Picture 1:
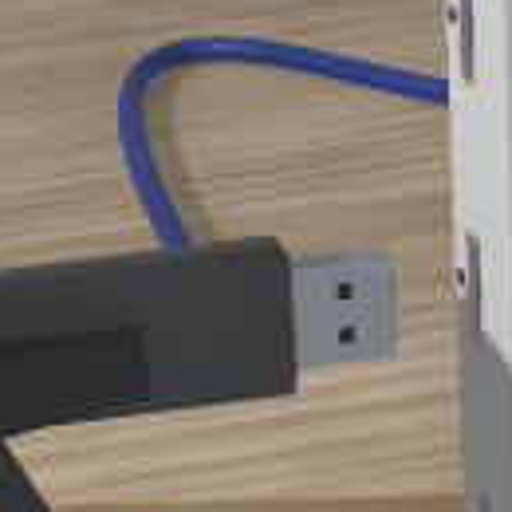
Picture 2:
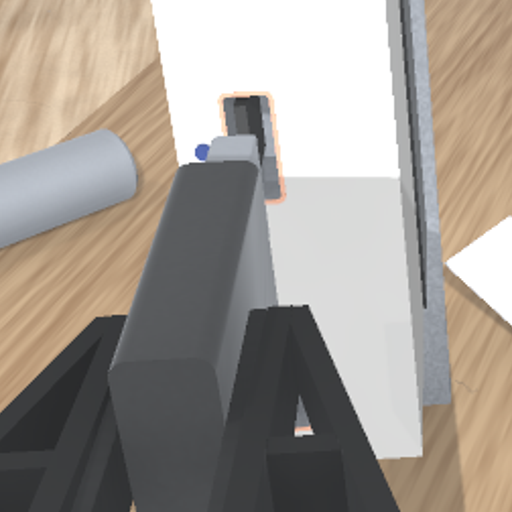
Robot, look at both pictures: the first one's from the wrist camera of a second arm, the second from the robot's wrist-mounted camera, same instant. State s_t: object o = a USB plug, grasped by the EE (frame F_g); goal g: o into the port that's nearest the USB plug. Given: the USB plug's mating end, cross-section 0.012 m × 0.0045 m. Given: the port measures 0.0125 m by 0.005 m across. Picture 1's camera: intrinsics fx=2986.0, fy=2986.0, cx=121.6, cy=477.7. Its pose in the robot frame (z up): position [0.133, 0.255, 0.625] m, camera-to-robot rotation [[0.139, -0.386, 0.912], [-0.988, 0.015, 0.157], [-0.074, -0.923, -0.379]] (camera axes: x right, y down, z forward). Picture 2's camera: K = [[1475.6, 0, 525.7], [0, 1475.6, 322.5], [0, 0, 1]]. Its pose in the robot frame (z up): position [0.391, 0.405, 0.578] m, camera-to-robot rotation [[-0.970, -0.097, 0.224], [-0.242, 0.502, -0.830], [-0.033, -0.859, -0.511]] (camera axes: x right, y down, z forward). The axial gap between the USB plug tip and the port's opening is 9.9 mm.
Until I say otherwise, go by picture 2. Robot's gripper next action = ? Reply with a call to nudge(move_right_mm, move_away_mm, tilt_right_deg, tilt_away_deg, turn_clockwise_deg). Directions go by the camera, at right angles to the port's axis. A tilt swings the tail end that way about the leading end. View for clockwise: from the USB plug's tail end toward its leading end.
nudge(0.1, 0.0, 0, 0, 0)
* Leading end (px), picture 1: (390, 300)
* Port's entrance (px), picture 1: (474, 290)
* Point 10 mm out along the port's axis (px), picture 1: (389, 301)
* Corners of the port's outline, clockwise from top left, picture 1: (467, 232), (479, 245), (482, 349), (470, 335)
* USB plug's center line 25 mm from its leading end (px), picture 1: (174, 328)
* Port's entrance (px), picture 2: (252, 149)
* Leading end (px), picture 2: (241, 187)
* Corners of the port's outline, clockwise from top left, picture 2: (221, 97), (268, 94), (281, 199), (237, 201)
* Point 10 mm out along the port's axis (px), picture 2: (242, 188)
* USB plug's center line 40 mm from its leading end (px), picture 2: (190, 401)
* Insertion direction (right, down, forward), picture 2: [-0.06, -0.51, 0.86]
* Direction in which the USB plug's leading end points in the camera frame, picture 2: [-0.06, -0.51, 0.86]
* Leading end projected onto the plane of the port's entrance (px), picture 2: (251, 149)
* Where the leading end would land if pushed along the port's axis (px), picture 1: (474, 290)
